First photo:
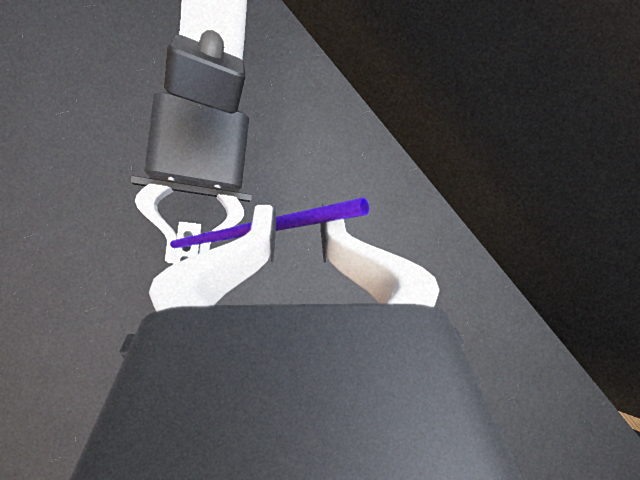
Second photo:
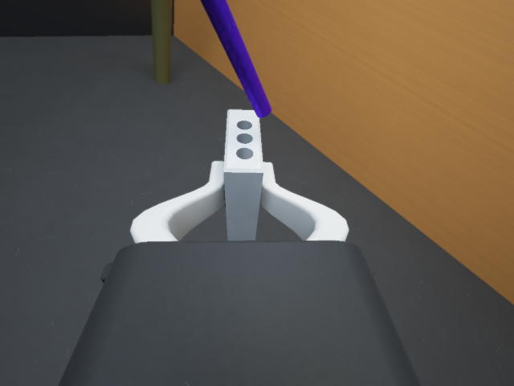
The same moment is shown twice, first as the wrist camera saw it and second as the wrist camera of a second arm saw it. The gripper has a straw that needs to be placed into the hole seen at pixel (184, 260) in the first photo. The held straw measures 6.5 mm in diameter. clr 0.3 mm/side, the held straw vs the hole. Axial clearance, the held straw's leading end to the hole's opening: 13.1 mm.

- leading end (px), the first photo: (174, 244)
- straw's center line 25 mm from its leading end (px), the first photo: (190, 241)
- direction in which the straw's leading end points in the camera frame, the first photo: [-0.75, 0.09, 0.66]
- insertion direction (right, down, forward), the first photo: [-0.37, 0.15, 0.92]
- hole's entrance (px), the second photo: (244, 125)
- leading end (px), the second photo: (264, 112)
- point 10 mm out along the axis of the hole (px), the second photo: (245, 105)
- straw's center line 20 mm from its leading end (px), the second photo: (242, 64)
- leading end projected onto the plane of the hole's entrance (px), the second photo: (261, 138)
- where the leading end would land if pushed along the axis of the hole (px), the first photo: (175, 246)
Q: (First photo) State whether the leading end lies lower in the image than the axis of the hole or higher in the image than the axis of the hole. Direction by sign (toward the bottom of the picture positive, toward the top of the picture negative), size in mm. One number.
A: -10.0
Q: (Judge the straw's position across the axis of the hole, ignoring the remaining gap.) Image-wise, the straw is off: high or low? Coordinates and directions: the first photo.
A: High
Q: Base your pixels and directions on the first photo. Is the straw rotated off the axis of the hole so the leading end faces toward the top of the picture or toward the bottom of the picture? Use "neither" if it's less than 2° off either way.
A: neither
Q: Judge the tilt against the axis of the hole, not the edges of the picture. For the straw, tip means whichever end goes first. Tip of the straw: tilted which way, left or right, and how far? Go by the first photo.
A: 27° to the left
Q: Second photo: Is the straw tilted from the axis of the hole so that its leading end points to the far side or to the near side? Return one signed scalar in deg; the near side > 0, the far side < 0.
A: -3
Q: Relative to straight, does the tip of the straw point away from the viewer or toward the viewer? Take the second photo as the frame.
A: away
